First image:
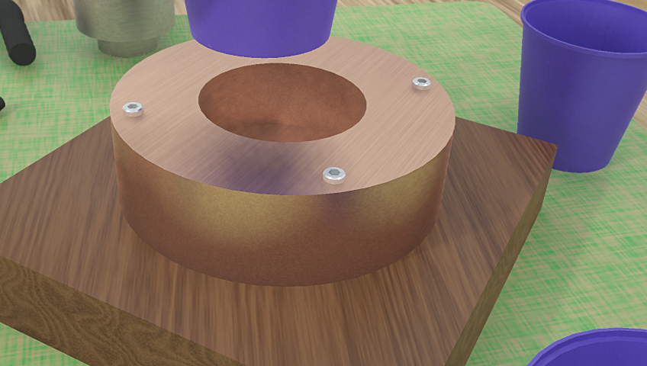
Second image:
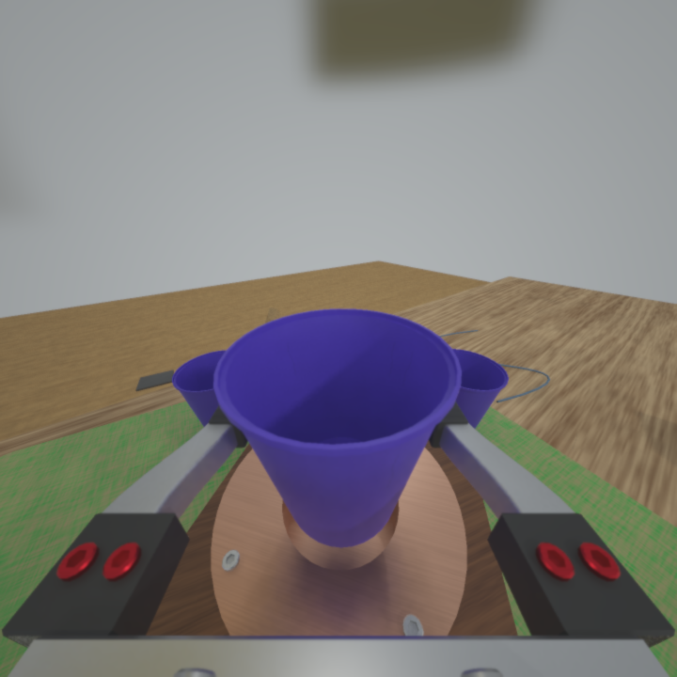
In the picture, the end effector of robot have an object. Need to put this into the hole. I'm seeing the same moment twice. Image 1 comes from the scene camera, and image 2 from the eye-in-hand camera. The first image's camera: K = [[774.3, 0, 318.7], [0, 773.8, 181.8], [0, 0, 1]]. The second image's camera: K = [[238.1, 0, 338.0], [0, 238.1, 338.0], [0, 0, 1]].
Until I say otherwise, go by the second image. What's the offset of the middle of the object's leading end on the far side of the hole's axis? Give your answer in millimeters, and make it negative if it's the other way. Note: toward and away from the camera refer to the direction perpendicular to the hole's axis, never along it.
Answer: -9
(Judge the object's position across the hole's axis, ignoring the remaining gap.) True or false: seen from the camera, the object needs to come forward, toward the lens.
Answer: False
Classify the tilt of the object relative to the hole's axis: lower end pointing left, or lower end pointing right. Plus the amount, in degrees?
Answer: Right, 1°
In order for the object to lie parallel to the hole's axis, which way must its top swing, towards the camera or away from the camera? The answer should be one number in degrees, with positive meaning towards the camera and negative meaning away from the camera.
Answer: -1
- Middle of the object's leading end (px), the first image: (260,29)
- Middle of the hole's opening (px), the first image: (283,99)
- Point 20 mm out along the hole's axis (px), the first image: (284,47)
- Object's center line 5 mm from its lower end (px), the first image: (260,15)
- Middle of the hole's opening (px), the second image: (340,494)
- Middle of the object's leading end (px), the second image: (341,481)
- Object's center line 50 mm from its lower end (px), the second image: (338,395)
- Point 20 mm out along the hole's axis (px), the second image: (340,470)
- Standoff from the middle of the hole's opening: 25 mm
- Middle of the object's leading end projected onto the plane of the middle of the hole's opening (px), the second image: (341,512)
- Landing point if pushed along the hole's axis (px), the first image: (259,96)
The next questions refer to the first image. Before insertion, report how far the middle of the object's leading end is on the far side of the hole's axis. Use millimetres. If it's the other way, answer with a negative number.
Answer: 2
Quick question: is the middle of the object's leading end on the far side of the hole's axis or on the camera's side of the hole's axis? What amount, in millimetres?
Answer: Far side, 2 mm
